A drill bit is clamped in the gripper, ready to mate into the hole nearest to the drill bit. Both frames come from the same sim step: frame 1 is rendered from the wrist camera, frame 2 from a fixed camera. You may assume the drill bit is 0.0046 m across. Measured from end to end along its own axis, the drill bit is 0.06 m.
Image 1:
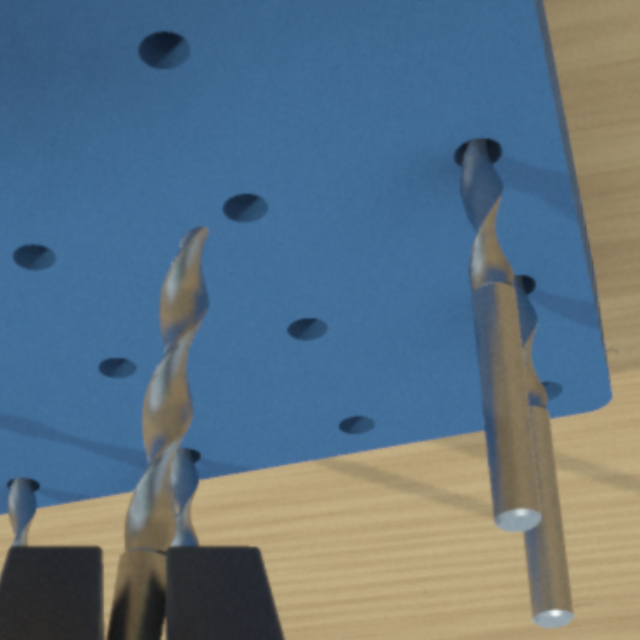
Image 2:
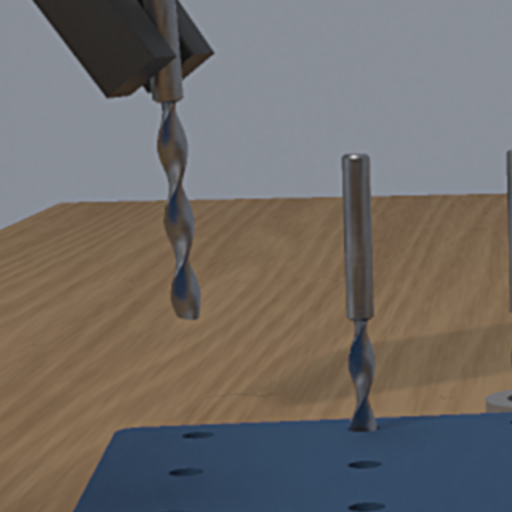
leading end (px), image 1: (193, 239)
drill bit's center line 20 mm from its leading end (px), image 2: (175, 187)
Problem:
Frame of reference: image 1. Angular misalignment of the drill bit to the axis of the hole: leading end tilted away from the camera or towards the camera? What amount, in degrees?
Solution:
0 degrees
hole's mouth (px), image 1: (164, 50)
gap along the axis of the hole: 23.0 mm
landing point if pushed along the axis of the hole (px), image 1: (191, 49)
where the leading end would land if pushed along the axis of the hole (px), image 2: (192, 468)
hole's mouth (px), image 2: (186, 472)
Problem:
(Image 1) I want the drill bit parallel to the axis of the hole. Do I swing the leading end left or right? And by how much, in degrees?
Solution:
8 degrees left
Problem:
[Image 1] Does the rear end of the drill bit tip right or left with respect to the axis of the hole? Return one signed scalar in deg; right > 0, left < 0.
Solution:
-8
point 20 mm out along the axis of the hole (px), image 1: (164, 214)
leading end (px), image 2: (187, 317)
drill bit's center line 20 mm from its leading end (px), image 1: (166, 424)
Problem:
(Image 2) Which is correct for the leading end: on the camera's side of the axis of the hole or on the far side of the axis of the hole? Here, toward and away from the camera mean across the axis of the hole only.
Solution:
far side
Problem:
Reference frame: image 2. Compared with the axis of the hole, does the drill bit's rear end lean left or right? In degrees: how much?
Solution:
3 degrees left
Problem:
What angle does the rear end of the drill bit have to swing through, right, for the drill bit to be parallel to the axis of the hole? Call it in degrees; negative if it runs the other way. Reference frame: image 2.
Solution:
3
